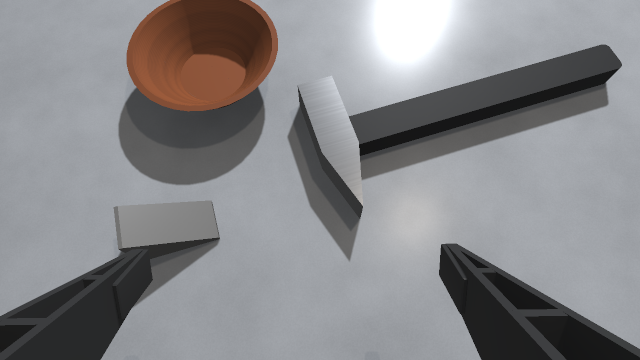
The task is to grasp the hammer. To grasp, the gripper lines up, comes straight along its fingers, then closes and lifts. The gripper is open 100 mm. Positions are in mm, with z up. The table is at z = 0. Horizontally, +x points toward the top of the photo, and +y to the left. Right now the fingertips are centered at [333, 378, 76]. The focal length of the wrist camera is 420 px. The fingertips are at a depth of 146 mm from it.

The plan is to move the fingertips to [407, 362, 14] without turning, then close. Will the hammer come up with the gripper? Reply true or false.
true

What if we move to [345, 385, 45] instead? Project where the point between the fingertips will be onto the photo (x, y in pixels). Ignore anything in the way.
[283, 250]

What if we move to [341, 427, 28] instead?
[197, 266]
